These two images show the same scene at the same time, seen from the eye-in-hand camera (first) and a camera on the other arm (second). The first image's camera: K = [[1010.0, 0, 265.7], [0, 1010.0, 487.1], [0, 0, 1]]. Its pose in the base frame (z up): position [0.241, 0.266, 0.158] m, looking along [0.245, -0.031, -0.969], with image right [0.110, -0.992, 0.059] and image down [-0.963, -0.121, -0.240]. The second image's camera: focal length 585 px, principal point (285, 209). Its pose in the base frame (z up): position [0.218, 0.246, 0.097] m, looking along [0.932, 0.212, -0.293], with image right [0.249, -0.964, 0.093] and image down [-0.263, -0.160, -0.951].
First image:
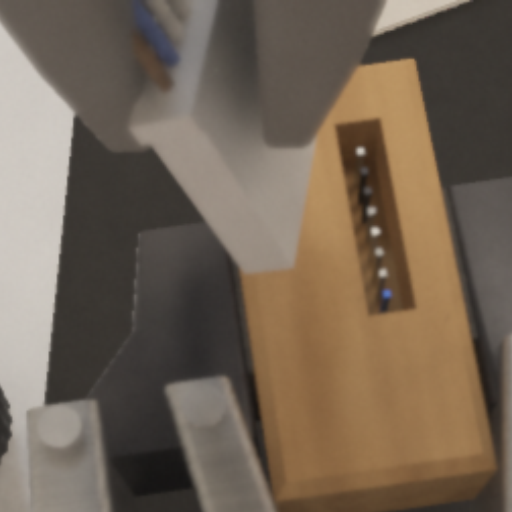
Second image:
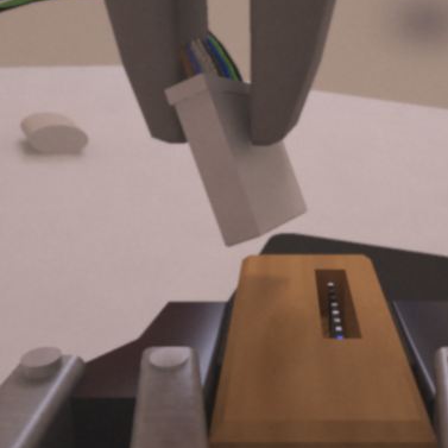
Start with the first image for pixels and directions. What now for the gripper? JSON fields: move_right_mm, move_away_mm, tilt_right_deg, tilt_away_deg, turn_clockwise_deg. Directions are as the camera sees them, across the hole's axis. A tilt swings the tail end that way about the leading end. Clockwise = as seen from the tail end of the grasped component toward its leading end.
{"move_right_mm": 9.1, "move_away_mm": 2.4, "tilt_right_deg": 22, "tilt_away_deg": -11, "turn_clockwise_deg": -15}
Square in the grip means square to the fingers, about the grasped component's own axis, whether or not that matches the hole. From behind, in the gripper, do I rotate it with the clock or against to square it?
against
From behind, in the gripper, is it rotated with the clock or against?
with
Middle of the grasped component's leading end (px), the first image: (288, 174)
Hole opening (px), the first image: (374, 214)
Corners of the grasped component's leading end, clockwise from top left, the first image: (283, 88), (328, 79), (294, 269), (246, 275)
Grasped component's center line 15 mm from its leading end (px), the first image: (222, 60)
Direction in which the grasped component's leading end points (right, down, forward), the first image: [0.40, 0.40, 0.83]
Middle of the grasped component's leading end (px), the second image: (272, 227)
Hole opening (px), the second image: (335, 299)
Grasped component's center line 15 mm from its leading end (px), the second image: (236, 129)
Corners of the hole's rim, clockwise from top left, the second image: (314, 268), (345, 268), (362, 338), (322, 338)
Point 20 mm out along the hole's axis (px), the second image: (339, 169)
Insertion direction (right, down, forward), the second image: [0.00, 0.96, 0.30]
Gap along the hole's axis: 11.5 mm
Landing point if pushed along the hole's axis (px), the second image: (272, 300)
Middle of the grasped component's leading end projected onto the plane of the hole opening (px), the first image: (289, 230)
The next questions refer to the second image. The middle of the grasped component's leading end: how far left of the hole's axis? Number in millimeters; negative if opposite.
9.4
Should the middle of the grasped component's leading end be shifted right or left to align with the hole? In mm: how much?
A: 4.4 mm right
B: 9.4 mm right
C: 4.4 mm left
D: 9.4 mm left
B
